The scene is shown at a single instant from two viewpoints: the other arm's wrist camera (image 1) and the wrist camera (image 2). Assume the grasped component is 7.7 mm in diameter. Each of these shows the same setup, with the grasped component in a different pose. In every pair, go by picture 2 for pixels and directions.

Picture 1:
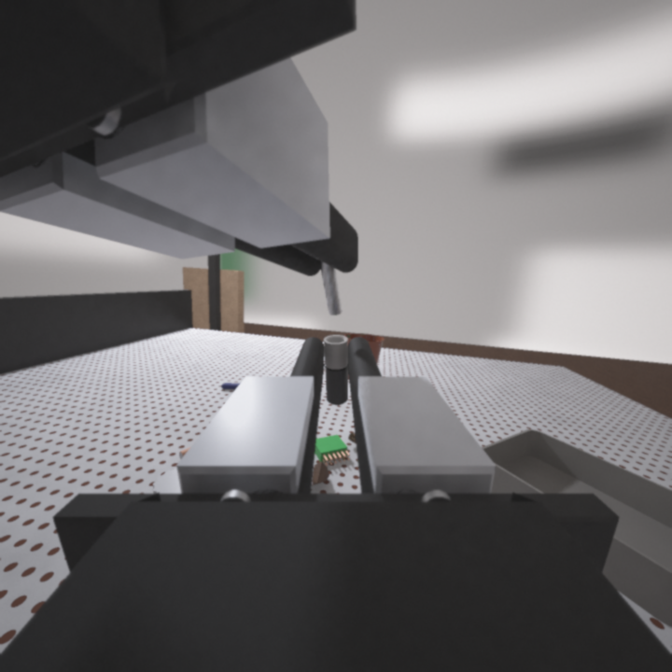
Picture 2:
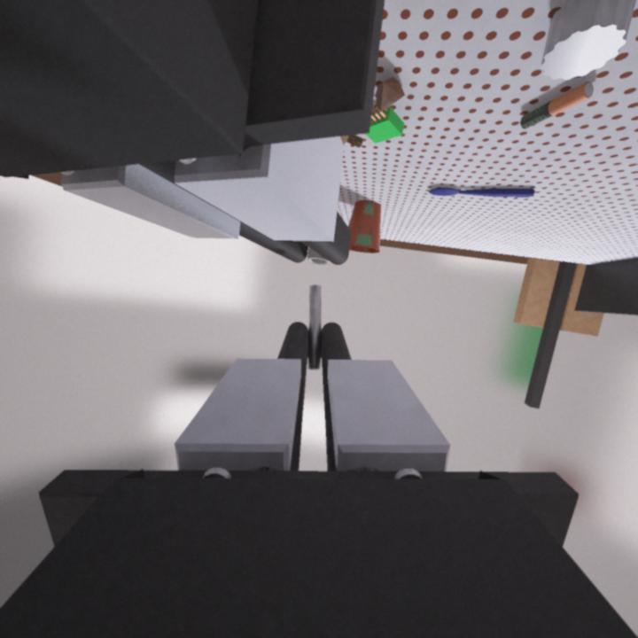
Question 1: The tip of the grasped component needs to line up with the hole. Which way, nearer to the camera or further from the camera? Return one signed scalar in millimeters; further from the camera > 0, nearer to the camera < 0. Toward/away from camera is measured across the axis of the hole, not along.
-1.8
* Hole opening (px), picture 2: x=318, y=261
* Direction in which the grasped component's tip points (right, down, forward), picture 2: [0.01, -0.99, 0.17]

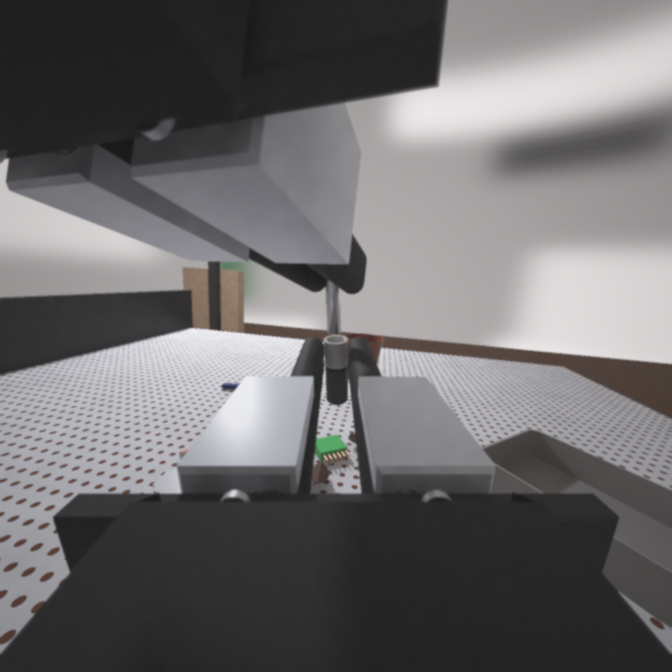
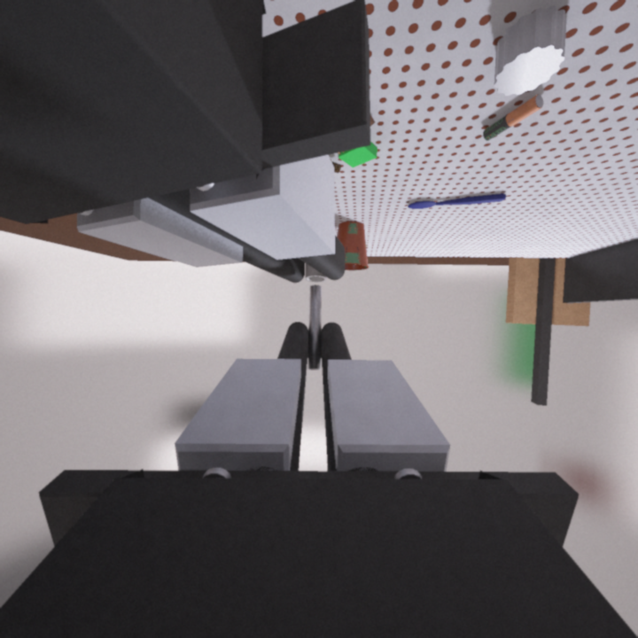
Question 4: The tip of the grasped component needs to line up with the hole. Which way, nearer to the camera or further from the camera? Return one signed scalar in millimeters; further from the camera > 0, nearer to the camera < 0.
3.5
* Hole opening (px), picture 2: x=316, y=279
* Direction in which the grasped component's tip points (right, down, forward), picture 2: [0.01, -0.99, 0.17]
